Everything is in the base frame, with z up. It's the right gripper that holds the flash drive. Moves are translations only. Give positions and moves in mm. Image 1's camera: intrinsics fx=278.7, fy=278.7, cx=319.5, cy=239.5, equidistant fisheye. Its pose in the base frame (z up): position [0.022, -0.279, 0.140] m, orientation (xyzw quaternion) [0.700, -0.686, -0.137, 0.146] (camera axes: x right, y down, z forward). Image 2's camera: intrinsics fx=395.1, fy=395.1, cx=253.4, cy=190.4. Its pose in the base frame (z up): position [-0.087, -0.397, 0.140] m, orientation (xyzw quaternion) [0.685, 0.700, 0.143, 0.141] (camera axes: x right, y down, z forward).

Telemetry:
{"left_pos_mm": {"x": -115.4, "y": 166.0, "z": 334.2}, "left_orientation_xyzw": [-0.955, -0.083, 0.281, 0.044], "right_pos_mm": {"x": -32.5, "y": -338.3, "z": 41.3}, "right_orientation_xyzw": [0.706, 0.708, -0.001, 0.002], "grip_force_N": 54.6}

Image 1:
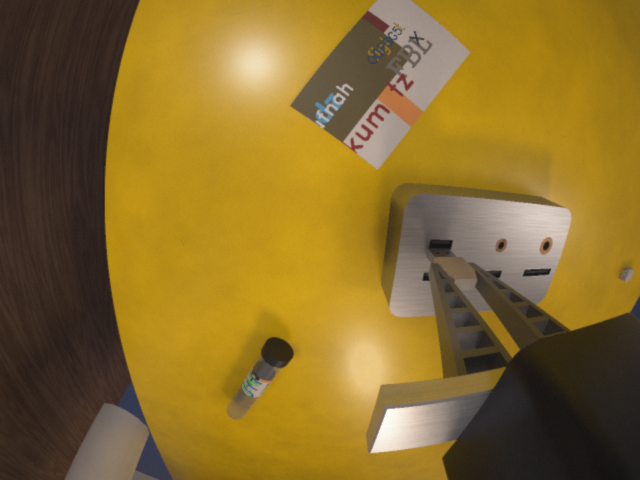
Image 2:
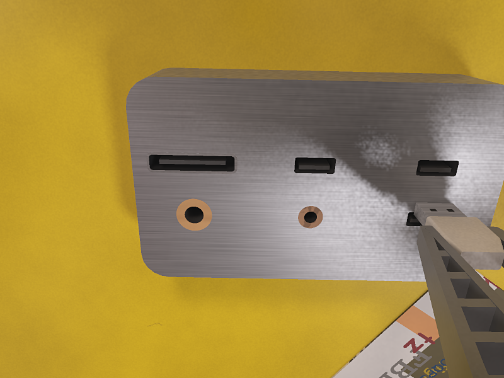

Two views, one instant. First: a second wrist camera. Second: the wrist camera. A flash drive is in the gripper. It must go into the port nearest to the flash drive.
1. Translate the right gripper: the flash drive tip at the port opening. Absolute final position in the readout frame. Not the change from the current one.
{"x": -28.5, "y": -339.6, "z": 41.1}
